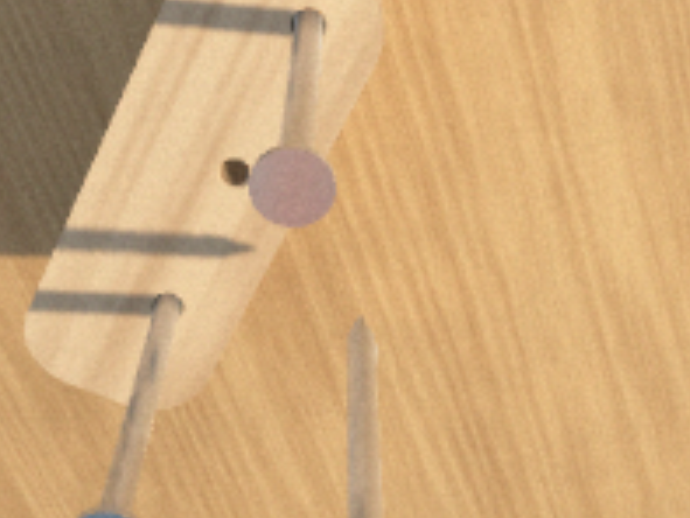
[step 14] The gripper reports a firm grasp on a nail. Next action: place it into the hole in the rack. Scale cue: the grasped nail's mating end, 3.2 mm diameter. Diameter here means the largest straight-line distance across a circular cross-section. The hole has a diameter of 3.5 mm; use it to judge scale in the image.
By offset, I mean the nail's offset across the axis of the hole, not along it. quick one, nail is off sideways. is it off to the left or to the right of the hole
to the right
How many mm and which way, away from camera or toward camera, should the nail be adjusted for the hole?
9.5 mm toward the camera.
